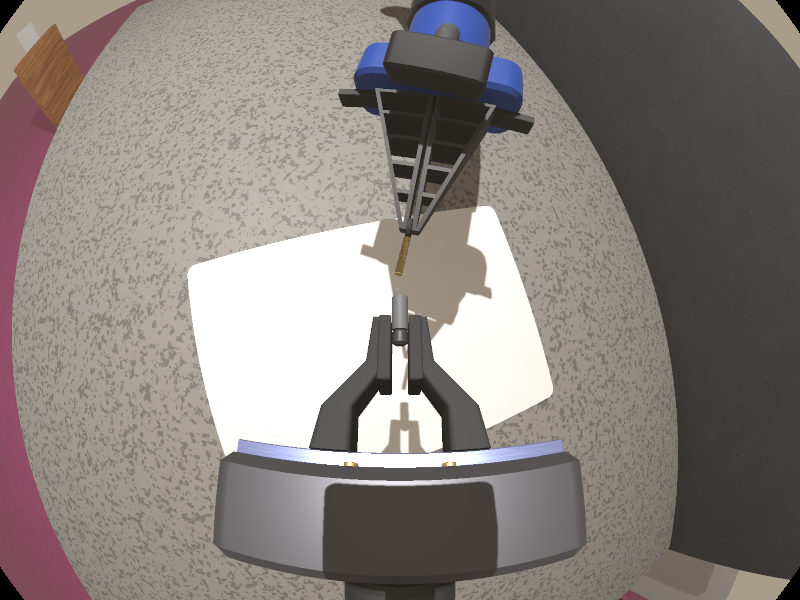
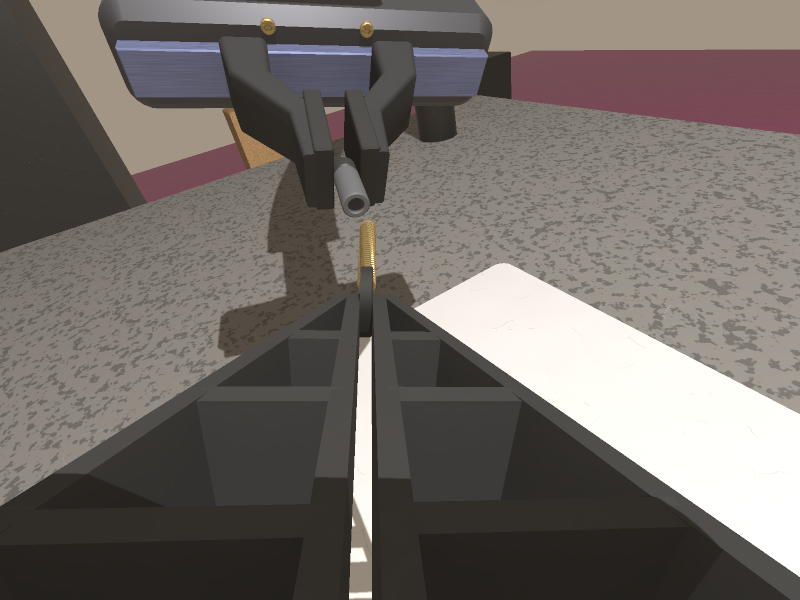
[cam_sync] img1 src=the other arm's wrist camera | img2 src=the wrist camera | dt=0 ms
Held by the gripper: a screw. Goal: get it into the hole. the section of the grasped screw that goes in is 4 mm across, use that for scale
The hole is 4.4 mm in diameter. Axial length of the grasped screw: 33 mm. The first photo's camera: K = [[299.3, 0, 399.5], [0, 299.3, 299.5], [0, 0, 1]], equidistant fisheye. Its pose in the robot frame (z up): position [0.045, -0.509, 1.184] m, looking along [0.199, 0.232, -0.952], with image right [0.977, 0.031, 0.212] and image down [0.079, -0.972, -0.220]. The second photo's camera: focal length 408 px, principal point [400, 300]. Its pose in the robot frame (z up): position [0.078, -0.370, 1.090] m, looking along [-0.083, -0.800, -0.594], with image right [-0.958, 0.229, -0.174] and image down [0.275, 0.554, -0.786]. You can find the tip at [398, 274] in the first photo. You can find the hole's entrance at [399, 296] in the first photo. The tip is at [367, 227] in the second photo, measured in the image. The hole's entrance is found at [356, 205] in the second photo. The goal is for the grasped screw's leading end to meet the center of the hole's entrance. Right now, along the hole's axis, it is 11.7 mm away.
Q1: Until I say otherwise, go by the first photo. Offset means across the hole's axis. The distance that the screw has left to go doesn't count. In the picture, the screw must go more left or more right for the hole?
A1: More right

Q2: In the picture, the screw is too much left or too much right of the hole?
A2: Too much left

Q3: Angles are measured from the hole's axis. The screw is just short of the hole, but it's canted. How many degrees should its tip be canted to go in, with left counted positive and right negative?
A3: -12°

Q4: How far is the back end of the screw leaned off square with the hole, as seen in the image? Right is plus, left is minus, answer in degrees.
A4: 12°

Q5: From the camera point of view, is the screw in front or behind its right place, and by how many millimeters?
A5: In front, 1 mm

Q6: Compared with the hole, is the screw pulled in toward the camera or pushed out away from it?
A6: Pulled in
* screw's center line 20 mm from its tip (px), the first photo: [406, 241]
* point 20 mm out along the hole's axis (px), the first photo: [399, 260]
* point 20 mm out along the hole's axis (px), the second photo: [371, 249]
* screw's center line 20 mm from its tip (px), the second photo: [366, 278]
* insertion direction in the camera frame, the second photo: [-0.25, -0.66, 0.70]
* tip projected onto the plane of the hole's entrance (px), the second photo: [359, 203]
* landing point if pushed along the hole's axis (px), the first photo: [398, 296]
